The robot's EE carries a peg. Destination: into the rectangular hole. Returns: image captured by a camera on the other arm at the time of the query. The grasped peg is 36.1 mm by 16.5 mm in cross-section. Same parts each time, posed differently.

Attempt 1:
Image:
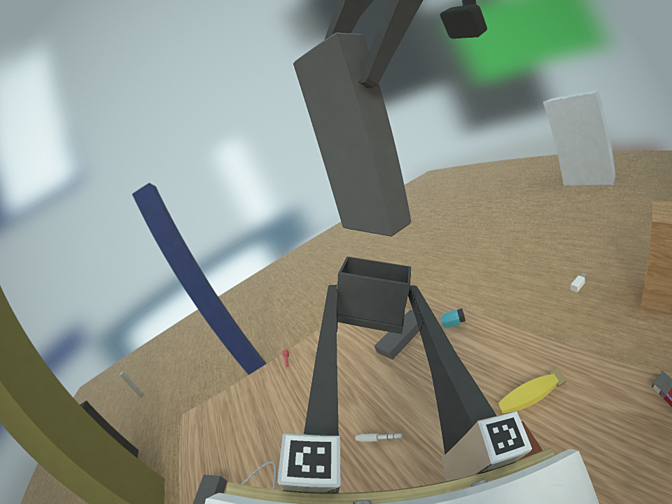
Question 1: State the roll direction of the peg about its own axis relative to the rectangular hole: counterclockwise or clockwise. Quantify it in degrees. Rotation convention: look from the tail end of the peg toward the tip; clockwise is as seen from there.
35 degrees clockwise
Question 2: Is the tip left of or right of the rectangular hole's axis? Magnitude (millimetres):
3.1 mm left
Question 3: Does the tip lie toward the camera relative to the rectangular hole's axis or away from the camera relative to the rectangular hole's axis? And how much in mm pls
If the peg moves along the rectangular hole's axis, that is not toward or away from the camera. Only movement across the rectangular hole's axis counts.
3.4 mm toward
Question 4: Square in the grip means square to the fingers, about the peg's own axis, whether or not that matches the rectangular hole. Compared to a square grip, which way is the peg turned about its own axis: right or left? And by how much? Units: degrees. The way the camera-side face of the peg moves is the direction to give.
8 degrees right
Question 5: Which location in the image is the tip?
(375, 226)
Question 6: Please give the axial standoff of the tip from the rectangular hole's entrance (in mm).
28.1

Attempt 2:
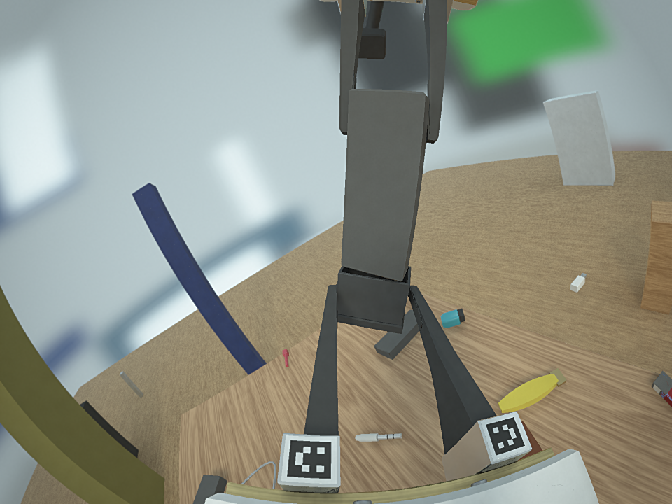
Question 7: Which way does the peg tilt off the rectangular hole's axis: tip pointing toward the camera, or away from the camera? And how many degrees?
0 degrees
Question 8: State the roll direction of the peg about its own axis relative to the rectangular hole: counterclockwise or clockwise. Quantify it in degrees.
10 degrees clockwise
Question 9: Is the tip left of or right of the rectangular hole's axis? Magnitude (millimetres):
0.9 mm left
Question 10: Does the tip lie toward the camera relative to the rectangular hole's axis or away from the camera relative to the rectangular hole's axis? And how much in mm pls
2.2 mm toward
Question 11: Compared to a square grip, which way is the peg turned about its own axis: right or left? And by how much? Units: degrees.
14 degrees left
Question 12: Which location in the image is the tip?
(375, 268)
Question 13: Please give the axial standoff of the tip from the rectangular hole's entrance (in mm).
1.9

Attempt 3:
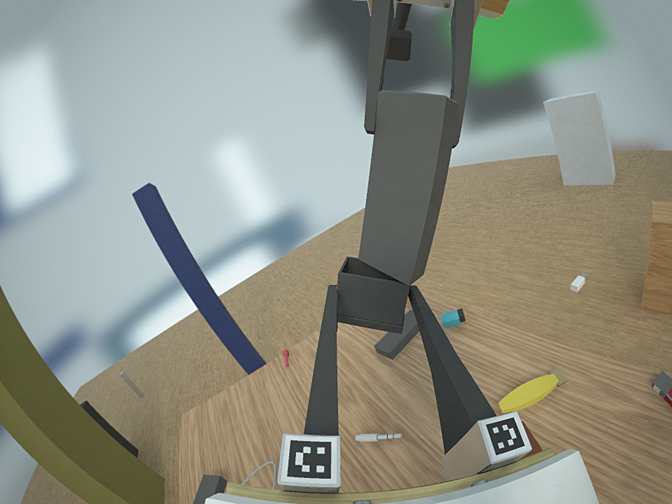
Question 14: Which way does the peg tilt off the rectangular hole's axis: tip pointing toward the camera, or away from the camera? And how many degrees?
0 degrees
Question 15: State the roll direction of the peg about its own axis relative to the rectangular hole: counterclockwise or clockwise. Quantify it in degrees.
29 degrees clockwise
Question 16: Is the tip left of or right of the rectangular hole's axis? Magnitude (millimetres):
8.0 mm right
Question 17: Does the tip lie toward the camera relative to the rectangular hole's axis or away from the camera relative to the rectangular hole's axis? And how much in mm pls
0.4 mm toward
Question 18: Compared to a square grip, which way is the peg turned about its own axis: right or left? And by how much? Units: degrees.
29 degrees left
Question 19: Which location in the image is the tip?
(390, 268)
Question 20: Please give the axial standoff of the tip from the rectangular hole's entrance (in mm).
2.1

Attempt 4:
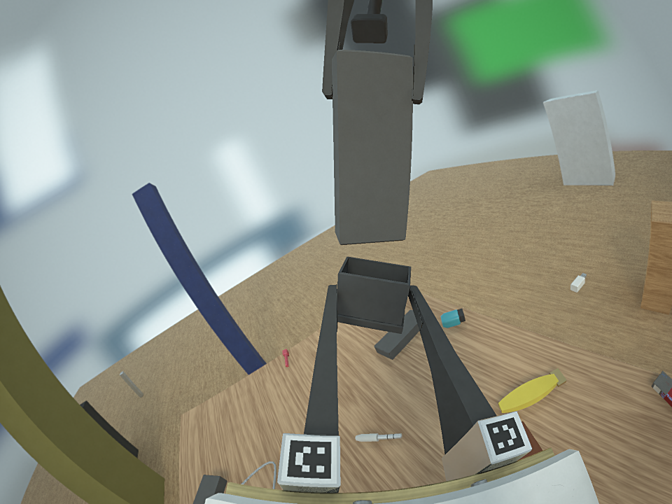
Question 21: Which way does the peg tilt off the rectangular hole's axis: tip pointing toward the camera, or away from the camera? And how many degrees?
0 degrees
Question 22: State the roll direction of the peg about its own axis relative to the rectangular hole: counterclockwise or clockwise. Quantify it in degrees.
24 degrees counterclockwise
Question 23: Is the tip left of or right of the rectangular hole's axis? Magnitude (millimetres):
5.9 mm left
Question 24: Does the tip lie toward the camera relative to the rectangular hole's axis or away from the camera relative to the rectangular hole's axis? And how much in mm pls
1.6 mm toward
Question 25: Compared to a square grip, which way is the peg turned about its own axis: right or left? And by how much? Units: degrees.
24 degrees right
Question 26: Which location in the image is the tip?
(369, 237)
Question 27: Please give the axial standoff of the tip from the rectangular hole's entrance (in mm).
20.7

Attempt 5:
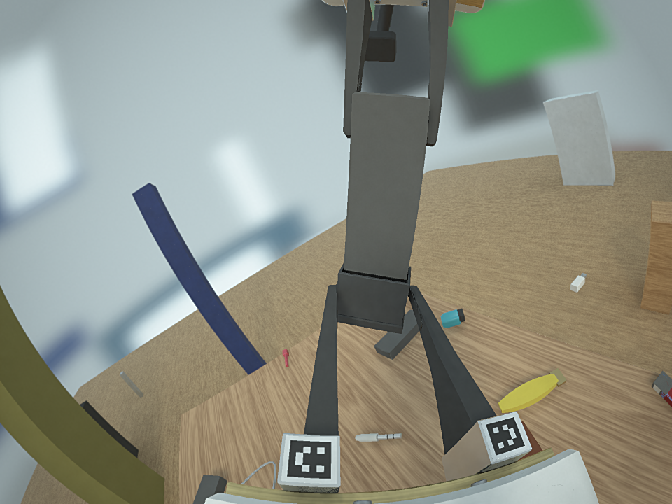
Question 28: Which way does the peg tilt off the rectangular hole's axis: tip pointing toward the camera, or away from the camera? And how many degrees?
0 degrees
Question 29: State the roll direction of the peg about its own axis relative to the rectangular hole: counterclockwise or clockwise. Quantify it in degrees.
0 degrees
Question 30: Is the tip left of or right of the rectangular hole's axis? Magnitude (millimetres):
0.0 mm
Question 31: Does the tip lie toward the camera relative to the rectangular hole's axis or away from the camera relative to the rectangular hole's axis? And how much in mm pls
0.0 mm
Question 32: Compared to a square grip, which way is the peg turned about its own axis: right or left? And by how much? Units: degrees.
0 degrees
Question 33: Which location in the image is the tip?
(376, 269)
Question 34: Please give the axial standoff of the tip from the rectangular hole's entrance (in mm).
0.2

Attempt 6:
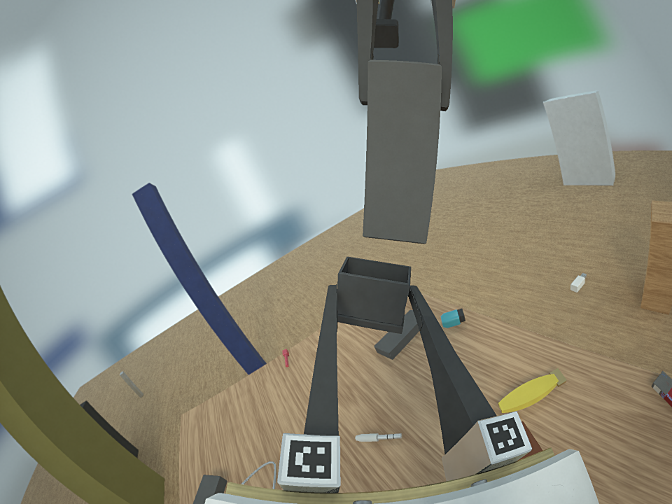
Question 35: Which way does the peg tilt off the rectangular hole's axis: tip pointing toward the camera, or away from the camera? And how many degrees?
0 degrees
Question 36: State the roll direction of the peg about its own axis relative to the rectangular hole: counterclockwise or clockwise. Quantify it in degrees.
2 degrees counterclockwise
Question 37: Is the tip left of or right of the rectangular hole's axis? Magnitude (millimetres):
8.2 mm right
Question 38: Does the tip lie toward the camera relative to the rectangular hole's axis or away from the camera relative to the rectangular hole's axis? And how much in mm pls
8.4 mm away
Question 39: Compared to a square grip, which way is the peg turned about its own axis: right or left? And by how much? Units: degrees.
1 degree right
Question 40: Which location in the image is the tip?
(394, 235)
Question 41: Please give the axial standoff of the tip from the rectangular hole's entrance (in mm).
19.3

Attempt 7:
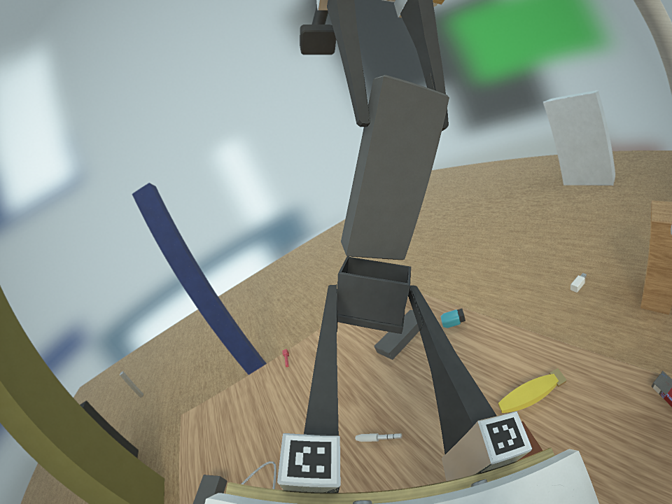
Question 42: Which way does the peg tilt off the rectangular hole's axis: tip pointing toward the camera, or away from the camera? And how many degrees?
0 degrees
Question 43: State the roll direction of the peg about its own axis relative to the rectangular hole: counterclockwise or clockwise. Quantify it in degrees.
25 degrees counterclockwise
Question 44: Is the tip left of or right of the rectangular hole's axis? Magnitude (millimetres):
3.7 mm left
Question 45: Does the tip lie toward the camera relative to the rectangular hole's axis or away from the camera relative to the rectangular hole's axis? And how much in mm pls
5.4 mm away
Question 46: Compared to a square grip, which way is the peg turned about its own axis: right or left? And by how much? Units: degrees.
0 degrees
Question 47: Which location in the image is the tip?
(372, 252)
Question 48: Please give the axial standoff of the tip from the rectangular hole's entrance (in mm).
8.4

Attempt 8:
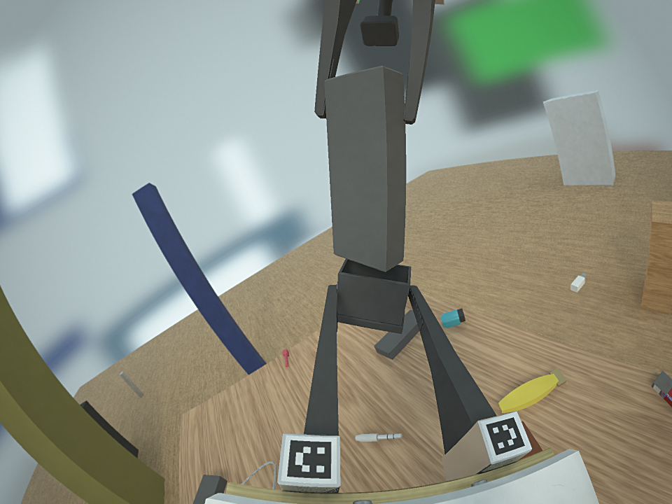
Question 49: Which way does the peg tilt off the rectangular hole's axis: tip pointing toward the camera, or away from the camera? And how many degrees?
4 degrees toward
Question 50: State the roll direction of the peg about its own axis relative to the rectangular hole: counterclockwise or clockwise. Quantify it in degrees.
29 degrees clockwise
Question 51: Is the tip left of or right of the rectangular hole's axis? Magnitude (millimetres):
5.7 mm left
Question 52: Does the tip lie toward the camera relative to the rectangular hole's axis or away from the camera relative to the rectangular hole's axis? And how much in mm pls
7.7 mm toward
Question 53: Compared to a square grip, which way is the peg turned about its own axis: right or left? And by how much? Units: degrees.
24 degrees left
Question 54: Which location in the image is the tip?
(367, 258)
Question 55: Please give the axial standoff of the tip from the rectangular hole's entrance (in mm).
10.5
